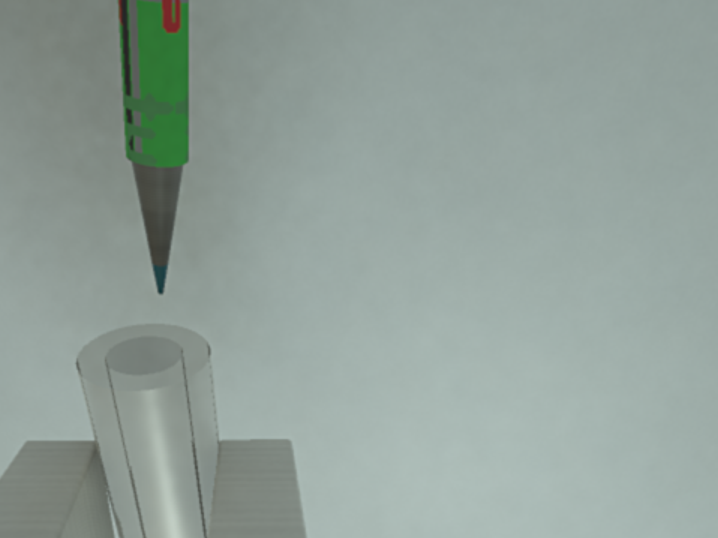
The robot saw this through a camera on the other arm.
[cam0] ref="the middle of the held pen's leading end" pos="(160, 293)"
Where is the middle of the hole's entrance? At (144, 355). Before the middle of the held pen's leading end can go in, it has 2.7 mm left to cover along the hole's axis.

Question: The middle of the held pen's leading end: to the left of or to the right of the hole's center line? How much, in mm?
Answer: Right, 3.2 mm

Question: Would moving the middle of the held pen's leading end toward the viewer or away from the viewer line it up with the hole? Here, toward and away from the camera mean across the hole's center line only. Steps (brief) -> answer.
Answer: Leading end at (160, 293), hole at (144, 355)
Gap along the axis ≈ 2.7 mm
Pushed straight in, it lands at (163, 312)
Its miss has a component of 39.8 px away from the viewer
Scale that way ≈ 3.73 px/mm
Offset = 39.8 / 3.73 = 10.7 mm
Final answer: Toward

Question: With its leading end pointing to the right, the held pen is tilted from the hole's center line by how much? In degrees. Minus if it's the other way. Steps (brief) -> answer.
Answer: Leading end at (160, 293)
20 mm back along its center line: (156, 123)
If it were straight, that would be at (136, 123)
The difference has a component of 20.3 px to the right
At about 9.03 px/mm, that's 20.3 / 9.03 = 2.2 mm
Its back end leans asin(2.2 / 20) = 6° that way, so its leading end points to the left
Final answer: -6
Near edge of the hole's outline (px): (146, 374)
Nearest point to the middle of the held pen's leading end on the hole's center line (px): (140, 334)
